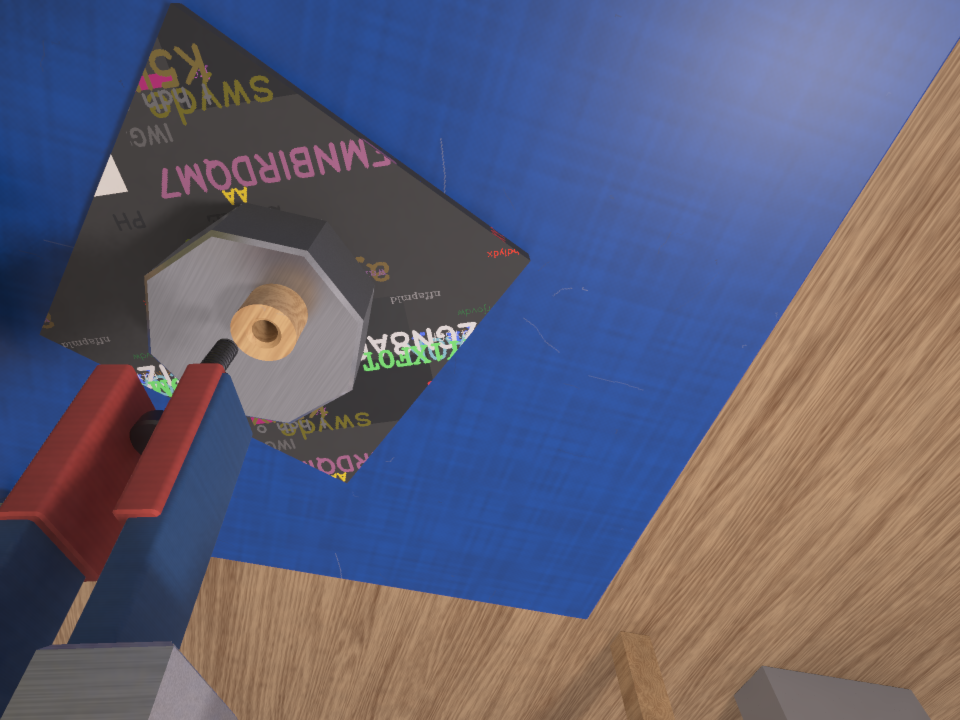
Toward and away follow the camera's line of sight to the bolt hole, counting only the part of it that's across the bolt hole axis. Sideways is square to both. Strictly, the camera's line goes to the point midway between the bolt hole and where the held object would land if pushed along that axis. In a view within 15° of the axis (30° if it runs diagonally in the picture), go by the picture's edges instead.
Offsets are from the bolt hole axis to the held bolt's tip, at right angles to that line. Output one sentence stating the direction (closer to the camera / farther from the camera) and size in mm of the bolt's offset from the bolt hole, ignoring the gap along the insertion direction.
The bolt is 5.3 mm farther from the camera.
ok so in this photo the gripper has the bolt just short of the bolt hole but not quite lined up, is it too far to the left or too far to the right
too far to the left
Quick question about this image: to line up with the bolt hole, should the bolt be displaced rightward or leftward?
It should be displaced rightward.
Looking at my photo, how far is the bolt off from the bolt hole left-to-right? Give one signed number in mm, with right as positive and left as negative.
-5.7 mm
